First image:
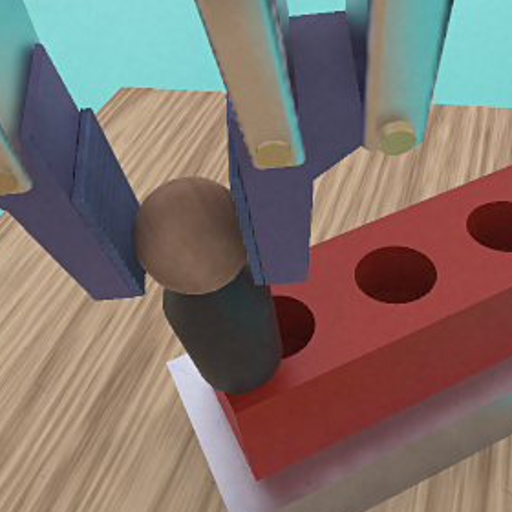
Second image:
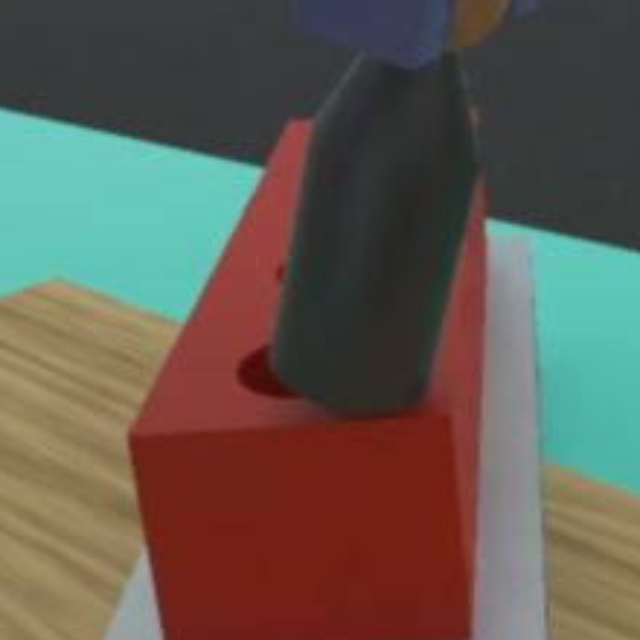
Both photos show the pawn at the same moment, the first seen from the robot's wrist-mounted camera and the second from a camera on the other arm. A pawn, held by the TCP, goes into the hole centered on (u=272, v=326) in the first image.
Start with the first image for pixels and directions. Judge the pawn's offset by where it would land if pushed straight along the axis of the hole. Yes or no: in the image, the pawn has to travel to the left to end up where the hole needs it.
No

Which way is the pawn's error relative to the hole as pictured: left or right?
Left

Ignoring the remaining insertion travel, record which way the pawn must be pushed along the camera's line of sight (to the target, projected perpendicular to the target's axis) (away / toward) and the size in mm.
Away, 10 mm

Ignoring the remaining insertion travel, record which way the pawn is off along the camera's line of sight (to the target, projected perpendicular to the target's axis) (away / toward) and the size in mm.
Toward, 10 mm

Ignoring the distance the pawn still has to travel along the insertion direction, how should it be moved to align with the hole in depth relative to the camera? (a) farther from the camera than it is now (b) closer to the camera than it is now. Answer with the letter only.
a

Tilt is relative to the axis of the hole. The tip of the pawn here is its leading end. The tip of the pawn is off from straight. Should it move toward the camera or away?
toward
